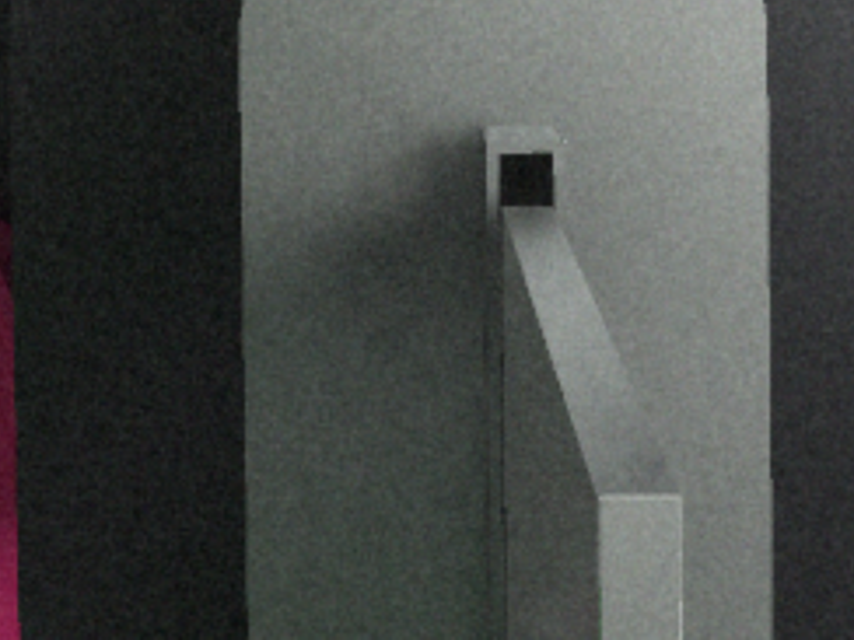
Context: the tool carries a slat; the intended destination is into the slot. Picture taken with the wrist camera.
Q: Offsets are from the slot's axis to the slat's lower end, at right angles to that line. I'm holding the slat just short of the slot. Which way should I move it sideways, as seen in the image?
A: Right.
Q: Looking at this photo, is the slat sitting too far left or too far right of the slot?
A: It's sitting too far left.
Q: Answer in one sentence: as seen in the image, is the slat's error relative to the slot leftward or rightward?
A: Its error is leftward.
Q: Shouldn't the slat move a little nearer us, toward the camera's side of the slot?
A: Yes
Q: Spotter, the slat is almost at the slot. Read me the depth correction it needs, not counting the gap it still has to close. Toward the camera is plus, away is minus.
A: +5.0 mm
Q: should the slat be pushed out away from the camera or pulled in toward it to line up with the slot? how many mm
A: pulled in toward the camera, 5.0 mm
